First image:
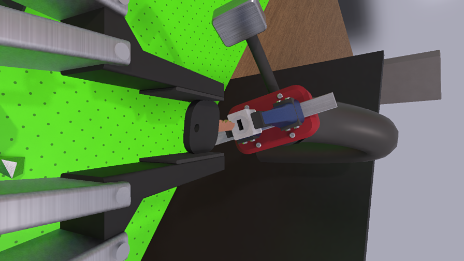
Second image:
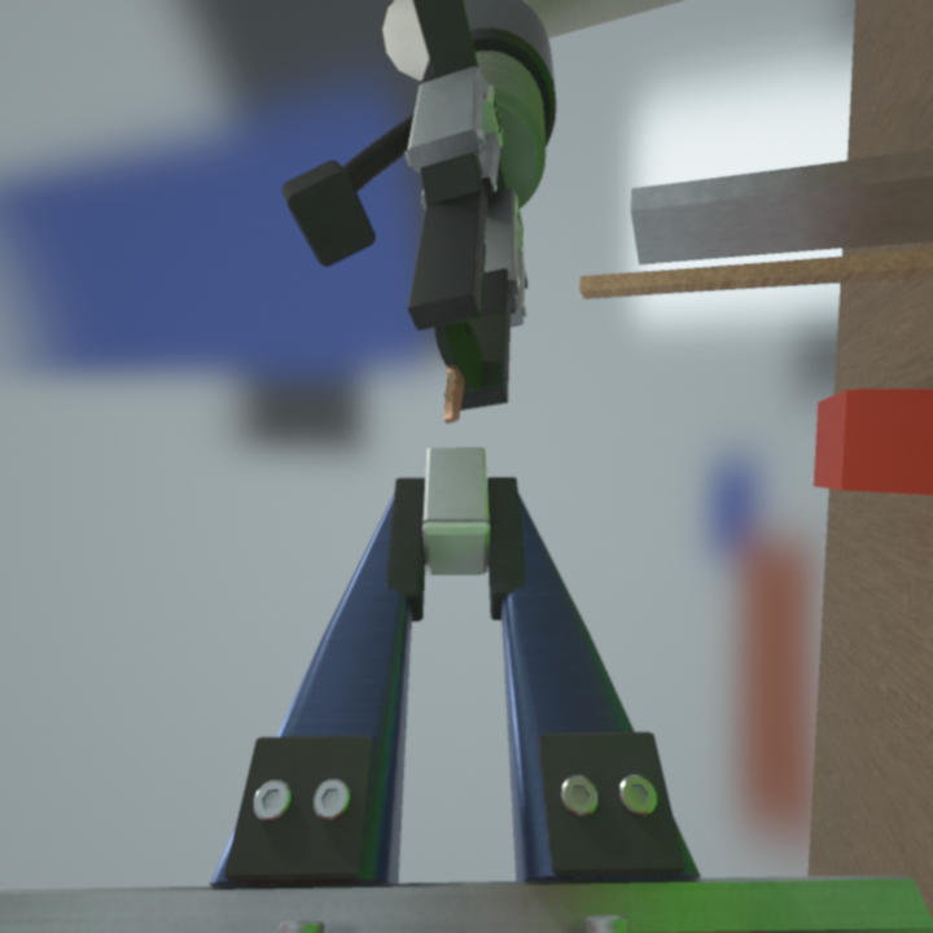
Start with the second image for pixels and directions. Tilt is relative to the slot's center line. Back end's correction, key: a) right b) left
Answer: b
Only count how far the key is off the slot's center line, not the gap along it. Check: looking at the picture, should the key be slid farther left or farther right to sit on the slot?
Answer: Farther right
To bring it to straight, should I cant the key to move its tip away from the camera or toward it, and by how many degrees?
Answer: Tip toward the camera, 2.2°
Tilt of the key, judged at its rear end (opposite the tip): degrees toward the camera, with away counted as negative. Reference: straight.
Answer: 2.2°
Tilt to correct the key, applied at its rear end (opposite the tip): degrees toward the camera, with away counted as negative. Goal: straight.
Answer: -2.2°
